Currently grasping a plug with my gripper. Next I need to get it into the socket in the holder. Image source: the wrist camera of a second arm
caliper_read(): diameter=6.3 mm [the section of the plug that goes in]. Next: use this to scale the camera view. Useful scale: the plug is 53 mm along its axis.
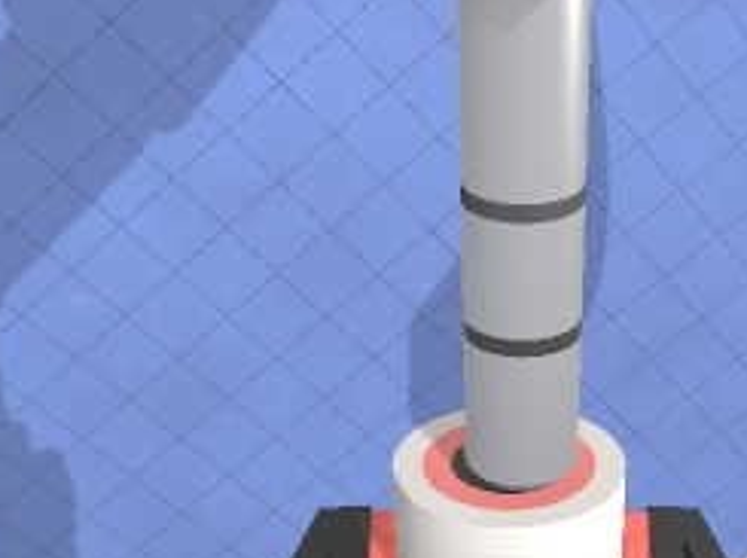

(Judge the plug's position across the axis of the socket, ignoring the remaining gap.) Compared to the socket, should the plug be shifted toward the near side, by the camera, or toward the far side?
Toward the far side, 1.1 mm.

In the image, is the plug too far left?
No

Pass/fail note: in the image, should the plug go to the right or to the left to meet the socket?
To the left

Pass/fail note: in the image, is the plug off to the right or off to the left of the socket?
Off to the right
